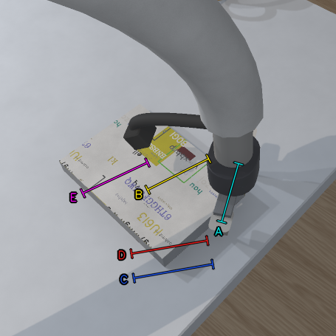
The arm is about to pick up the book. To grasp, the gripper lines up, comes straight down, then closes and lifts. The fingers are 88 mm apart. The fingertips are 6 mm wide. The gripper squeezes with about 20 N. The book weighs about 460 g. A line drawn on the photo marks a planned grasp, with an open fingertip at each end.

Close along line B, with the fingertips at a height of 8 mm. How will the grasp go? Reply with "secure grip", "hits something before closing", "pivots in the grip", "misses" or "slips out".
hits something before closing
